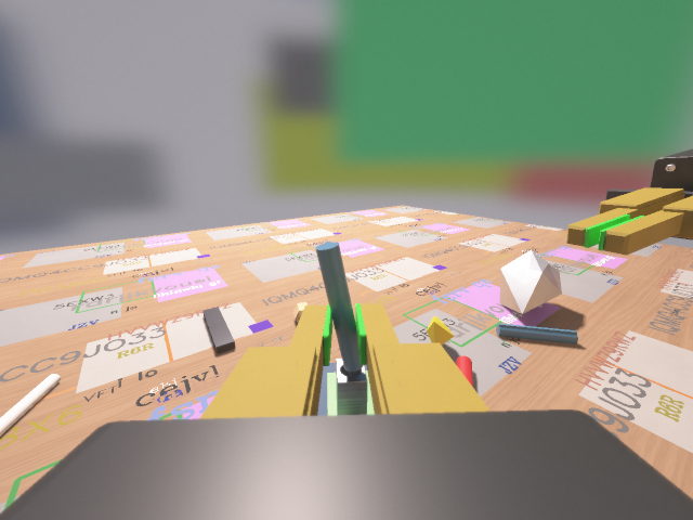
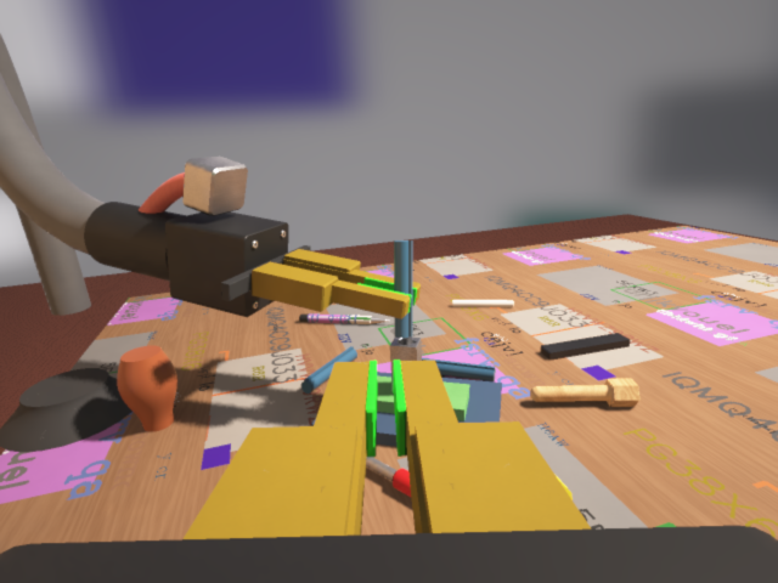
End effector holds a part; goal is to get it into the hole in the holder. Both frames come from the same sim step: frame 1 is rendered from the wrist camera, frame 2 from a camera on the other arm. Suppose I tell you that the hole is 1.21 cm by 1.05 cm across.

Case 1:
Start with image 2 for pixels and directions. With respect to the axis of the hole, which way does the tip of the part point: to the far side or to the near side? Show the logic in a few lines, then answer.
If it were straight, the part would be seen about 65° from end-on
It's seen about 76° from end-on
Its upper end leans 76 - 65 = 11° to the far side, so its tip points to the near side
Answer: near side

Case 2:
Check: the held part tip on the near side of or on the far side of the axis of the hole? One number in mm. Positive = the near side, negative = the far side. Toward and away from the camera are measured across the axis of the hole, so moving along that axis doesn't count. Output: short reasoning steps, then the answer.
Image 2: tip at [402, 336], hole at [405, 341]
Image 1: tip at [353, 364], hole at [350, 369]
Let g be the gap along the axis, d the offset away from image 2's camera, and s the offset to the right in image 2
s ≈ -2.1 mm
In image 2 it looks 3.4 mm out along the axis: 0.9 g + 0.43 d = 3.4
In image 1 it looks 1.5 mm across the axis (right is positive): -0.94 d - 0.34 s = 1.5
Solving: g = 4.2 mm, d = -0.8 mm
Answer: 0.8

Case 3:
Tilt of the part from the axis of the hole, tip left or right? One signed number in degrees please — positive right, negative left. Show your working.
Tip at [402, 336]
50 mm back along its center line: [401, 258]
If it were straight, that would be at [398, 260]
The difference has a component of 3.6 px right
At about 1.63 px/mm, that's 3.6 / 1.63 = 2.2 mm
Its upper end leans asin(2.2 / 50) = 3° that way, so its tip points left
Answer: -3

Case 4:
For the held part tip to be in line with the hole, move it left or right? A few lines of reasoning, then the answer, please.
Tip at [402, 336], hole at [405, 341]
Gap along the axis ≈ 4.2 mm
Pushed straight in, it lands at [402, 342]
Its miss has a component of 3.2 px left
Scale that way ≈ 1.55 px/mm
Offset = 3.2 / 1.55 = 2.1 mm
Answer: right
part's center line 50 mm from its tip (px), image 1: [332, 269]
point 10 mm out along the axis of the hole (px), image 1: [350, 352]
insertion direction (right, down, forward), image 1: [0.01, 0.95, 0.32]
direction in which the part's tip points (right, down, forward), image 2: [0.01, 0.99, 0.15]
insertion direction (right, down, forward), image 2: [0.05, 0.95, 0.32]
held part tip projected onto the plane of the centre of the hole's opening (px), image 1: [353, 371]

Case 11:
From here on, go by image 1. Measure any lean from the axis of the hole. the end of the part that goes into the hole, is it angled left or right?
right
